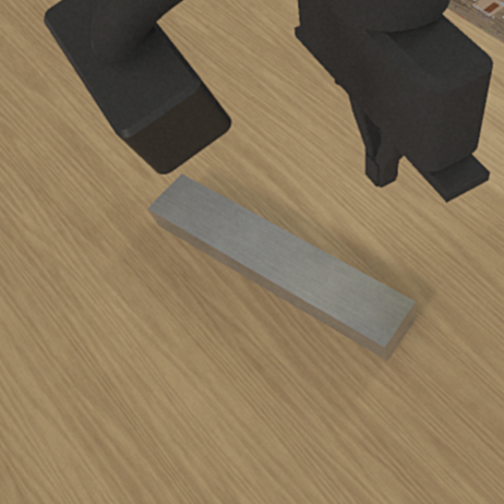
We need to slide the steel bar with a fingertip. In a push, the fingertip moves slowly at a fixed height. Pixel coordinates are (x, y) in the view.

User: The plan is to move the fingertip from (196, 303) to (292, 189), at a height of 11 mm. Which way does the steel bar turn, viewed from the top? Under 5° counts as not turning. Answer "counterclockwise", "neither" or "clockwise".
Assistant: clockwise
